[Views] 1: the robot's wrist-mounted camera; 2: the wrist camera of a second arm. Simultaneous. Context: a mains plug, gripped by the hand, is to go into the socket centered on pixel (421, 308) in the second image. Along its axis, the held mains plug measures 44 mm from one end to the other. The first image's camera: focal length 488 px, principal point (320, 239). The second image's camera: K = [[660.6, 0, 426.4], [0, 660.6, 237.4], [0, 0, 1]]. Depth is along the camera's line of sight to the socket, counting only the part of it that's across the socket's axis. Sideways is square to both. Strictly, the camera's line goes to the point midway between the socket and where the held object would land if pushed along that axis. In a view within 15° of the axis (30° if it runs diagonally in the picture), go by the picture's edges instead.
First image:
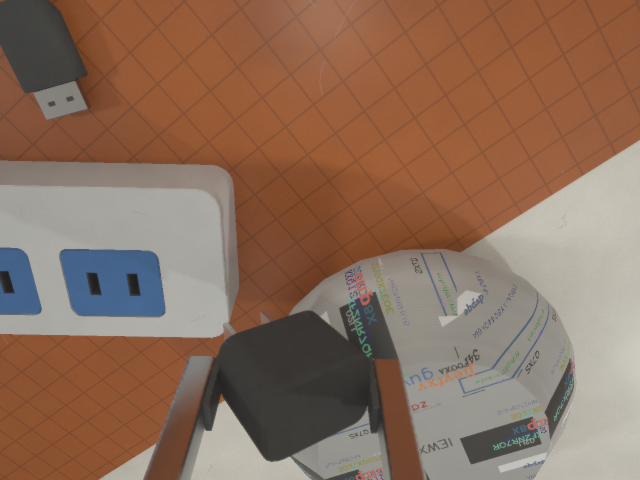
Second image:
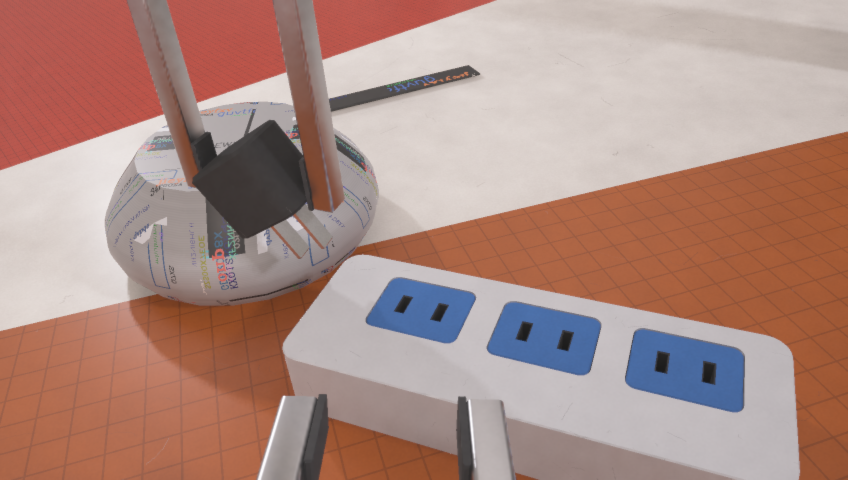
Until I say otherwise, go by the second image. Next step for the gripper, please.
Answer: Tilt the mains plug's tail end 29 degrees to the right and 17 degrees toward the viewer, pivoting on its tip. Shift the mains plug 32.1 mm to the right and 29.6 mm toward the viewer. Then slide it straight in.
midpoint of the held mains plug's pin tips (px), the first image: (244, 324)
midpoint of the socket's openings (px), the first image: (113, 284)
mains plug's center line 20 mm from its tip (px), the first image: (274, 358)
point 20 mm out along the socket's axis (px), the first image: (86, 320)
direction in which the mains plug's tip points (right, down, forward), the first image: [-0.55, -0.34, 0.77]
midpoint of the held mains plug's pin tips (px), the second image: (316, 248)
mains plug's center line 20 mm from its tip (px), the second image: (278, 205)
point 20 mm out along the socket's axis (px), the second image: (417, 260)
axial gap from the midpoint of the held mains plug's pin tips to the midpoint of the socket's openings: 8.4 mm
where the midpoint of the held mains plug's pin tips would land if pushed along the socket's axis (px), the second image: (319, 267)
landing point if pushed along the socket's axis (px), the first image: (247, 309)

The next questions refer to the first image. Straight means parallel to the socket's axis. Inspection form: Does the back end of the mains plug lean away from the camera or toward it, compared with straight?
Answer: The back end leans 18° toward the camera.

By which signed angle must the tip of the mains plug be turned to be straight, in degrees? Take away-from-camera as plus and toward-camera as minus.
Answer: -18°

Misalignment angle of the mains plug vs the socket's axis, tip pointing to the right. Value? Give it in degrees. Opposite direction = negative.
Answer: -28

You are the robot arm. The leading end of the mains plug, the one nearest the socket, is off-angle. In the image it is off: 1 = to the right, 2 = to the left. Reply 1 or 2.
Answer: 2

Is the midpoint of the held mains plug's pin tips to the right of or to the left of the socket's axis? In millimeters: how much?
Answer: 42.1 mm right
